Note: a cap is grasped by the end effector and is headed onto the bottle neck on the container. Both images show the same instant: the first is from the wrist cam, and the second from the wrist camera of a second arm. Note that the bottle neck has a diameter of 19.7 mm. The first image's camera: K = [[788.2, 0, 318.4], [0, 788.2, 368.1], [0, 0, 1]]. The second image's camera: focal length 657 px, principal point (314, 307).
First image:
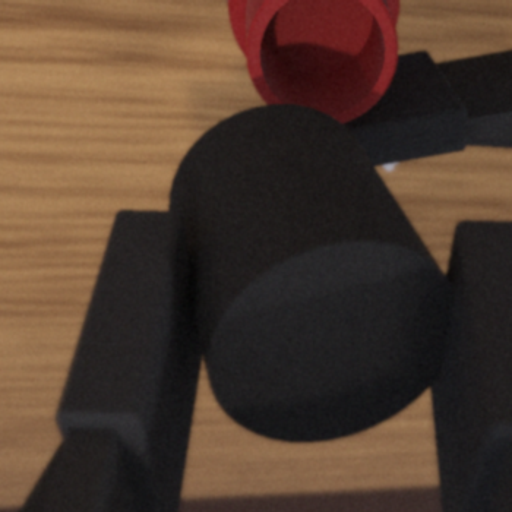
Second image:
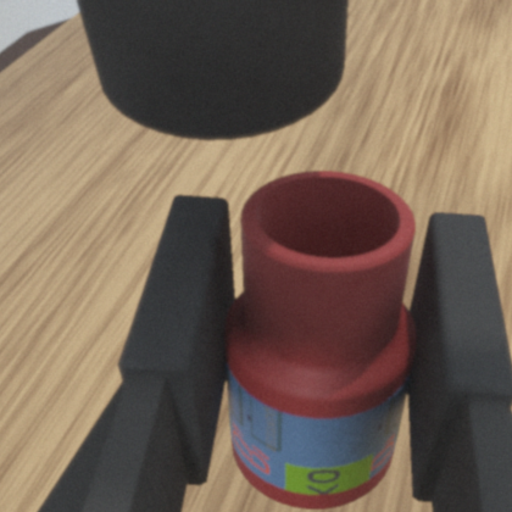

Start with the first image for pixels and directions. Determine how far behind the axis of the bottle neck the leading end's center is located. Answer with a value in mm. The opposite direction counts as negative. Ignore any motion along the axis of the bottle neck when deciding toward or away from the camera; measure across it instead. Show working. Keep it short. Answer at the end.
The first image: leading end at (272, 202), bottle neck at (322, 56)
The second image: leading end at (223, 63), bottle neck at (328, 214)
Let g be the gap along the axis, d the offset away from the first image's camera, and s the offset to the right in the first image
s ≈ -8.2 mm
In the first image it looks 15.9 mm out along the axis: 0.37 g + 0.92 d + 0.09 s = 15.9
In the second image it looks 15.4 mm out along the axis: 0.83 g + 0.02 d - 0.56 s = 15.4
Solving: g = 12.7 mm, d = 13.0 mm
So: +13.0
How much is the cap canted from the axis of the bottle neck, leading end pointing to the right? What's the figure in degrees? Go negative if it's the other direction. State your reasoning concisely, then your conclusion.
Leading end at (272, 202)
20 mm back along its center line: (312, 295)
If it were straight, that would be at (276, 299)
The difference has a component of 36.4 px to the right
At about 9.14 px/mm, that's 36.4 / 9.14 = 4.0 mm
Its back end leans asin(4.0 / 20) = 12° that way, so its leading end points to the left
So: -12
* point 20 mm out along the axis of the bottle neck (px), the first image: (334, 128)
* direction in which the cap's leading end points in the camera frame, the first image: [-0.26, -0.66, 0.71]
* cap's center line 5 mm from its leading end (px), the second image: (218, 19)
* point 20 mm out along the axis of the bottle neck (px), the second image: (341, 31)
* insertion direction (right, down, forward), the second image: [-0.04, 0.74, 0.67]
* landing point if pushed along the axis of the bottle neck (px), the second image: (228, 167)
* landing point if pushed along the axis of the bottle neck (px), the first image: (270, 153)
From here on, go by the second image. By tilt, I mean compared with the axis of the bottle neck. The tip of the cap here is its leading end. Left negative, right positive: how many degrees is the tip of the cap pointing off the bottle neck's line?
2°
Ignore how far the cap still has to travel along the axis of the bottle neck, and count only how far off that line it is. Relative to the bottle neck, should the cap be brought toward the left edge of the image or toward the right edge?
It should be brought toward the right edge.
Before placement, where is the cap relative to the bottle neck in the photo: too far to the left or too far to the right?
It's too far to the left.
